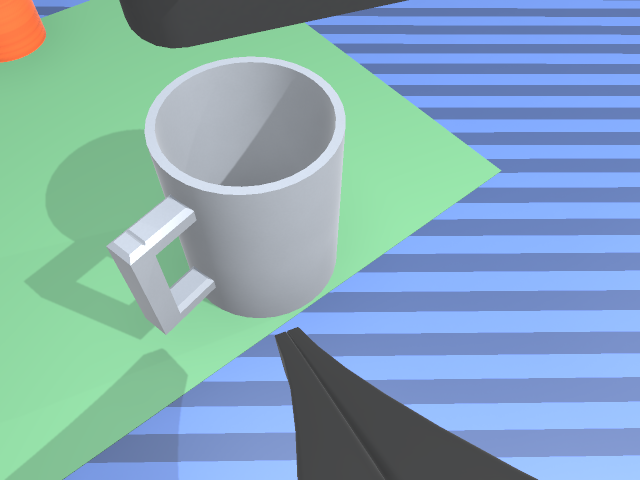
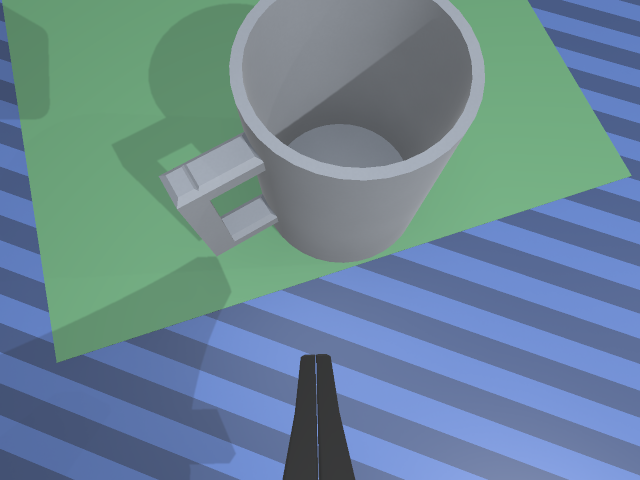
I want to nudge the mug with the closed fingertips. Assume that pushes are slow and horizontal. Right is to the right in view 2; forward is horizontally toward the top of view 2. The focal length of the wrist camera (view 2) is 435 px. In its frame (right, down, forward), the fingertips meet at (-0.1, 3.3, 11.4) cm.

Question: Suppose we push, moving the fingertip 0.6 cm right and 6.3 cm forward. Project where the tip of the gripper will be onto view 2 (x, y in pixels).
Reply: (334, 151)

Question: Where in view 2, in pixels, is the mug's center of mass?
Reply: (331, 157)

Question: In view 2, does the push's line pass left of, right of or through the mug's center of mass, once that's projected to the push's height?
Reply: Through it

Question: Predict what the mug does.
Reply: It slides along with almost no turn.
